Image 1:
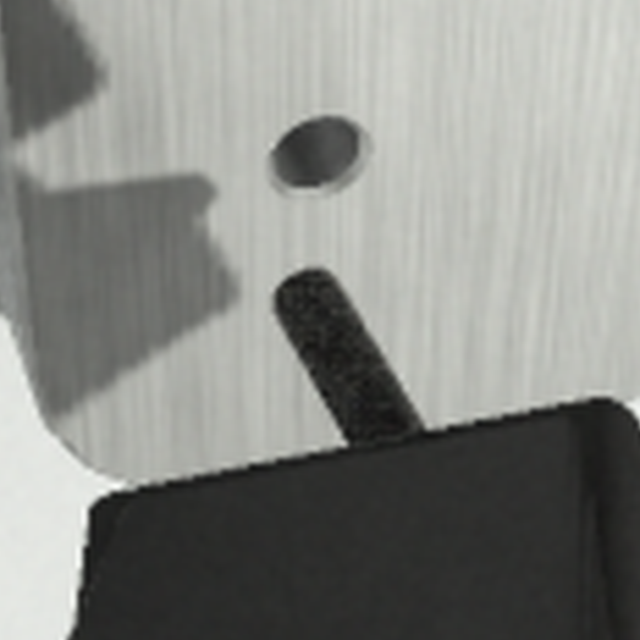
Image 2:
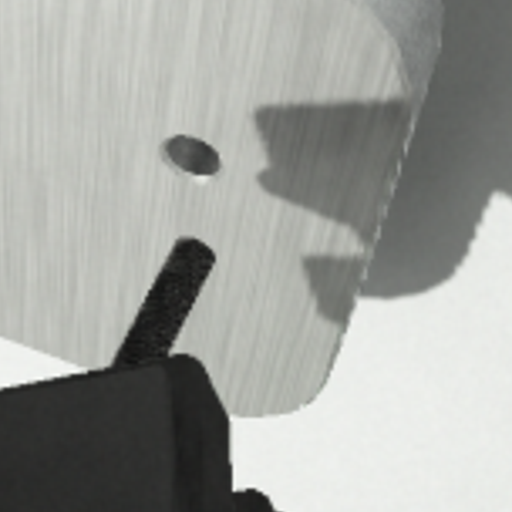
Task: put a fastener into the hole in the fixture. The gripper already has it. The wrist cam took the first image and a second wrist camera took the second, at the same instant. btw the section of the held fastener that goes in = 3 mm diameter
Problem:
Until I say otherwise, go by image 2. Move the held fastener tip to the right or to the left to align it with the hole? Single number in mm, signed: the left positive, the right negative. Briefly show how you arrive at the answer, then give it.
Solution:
Tip at (196,250), hole at (191,159)
Gap along the axis ≈ 7.2 mm
Pushed straight in, it lands at (233,169)
Its miss has a component of 41.3 px to the right
Scale that way ≈ 14.87 px/mm
Offset = 41.3 / 14.87 = 2.8 mm
Answer: 2.8
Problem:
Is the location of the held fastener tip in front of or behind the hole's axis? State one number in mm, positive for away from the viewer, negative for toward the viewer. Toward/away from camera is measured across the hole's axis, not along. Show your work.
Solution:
Image 2: tip at (196,250), hole at (191,159)
Image 1: tip at (305,294), hole at (319,158)
Let g be the gap along the axis, d the offset away from image 2's camera, and s the offset to the right in image 2
s ≈ 2.8 mm
In image 2 it looks 5.1 mm out along the axis: 0.8 g + 0.6 d - 0.01 s = 5.1
In image 1 it looks 4.7 mm out along the axis: 0.7 g - 0.62 d - 0.35 s = 4.7
Solving: g = 7.2 mm, d = -1.0 mm
Answer: -1.0
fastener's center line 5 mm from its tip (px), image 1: (350,371)
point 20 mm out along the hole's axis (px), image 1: (482,495)
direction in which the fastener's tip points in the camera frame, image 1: [-0.42, -0.61, 0.67]
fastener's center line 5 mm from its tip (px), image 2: (164,311)
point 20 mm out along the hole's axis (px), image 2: (77,397)
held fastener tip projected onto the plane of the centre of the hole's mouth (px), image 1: (253,181)
